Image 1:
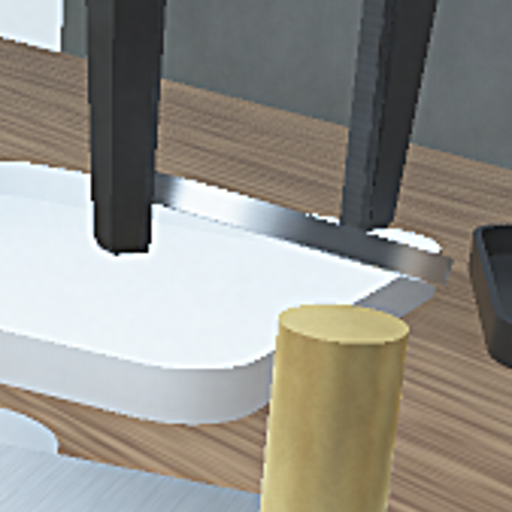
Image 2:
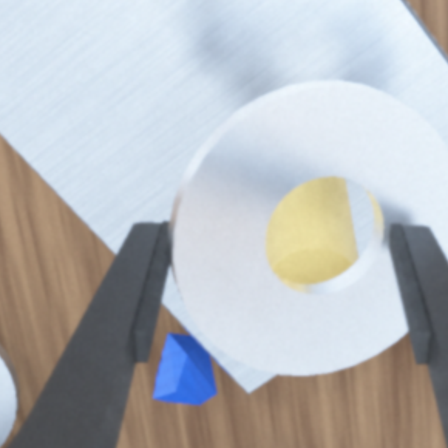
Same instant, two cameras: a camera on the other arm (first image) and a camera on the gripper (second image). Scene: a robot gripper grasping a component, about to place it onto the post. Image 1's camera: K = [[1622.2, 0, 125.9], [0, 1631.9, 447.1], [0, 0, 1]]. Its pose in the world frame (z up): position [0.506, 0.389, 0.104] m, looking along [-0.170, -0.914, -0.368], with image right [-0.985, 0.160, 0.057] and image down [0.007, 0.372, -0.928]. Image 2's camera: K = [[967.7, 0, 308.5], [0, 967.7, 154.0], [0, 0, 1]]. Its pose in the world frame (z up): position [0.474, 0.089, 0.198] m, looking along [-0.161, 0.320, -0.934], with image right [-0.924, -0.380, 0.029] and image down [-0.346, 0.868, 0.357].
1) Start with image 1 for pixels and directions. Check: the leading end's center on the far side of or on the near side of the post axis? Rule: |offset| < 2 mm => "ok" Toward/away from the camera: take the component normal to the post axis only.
Far side
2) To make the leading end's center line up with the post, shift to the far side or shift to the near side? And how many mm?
13.8 mm to the near side
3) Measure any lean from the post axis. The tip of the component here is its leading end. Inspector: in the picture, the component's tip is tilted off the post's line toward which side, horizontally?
Left
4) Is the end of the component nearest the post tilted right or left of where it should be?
left
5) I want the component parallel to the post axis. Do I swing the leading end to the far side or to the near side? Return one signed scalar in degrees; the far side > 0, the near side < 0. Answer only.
14
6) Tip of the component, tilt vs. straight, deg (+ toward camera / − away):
14°
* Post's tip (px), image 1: (343, 322)
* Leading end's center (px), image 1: (277, 239)
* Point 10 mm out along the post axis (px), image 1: (350, 256)
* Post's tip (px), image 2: (314, 293)
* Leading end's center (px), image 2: (316, 227)
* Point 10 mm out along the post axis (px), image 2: (315, 320)
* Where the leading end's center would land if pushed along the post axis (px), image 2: (315, 208)
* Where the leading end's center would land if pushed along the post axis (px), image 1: (272, 290)
